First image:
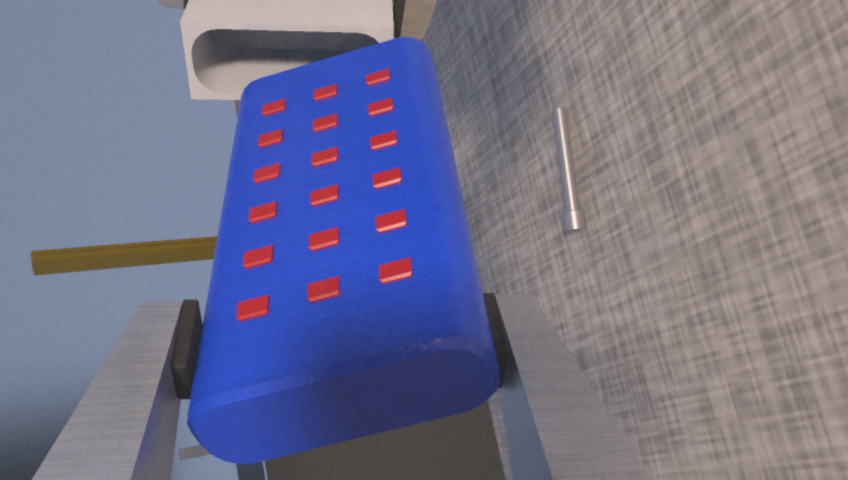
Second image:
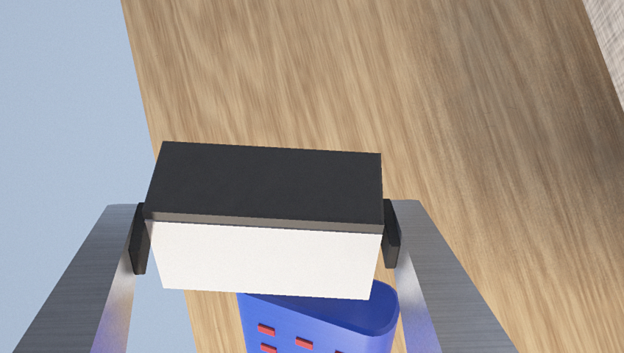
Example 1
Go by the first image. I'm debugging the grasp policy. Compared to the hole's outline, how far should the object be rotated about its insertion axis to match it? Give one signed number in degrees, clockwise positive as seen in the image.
18°
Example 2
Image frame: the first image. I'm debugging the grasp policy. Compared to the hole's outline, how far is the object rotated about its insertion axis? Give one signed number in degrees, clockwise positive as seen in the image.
-18°
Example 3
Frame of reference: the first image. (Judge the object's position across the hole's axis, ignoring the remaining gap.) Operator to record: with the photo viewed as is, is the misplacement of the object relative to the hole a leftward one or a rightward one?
Rightward
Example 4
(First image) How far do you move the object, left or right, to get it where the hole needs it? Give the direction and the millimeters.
11.9 mm left
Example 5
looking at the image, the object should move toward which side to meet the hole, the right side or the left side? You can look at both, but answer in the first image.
the left side
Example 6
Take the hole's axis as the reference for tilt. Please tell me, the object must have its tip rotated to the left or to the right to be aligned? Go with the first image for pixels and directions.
To the right.
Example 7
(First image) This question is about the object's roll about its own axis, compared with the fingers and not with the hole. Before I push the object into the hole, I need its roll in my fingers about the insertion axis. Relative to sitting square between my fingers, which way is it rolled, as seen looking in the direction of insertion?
Counterclockwise
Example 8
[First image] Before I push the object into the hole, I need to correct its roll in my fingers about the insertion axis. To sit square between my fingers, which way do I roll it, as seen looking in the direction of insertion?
Clockwise
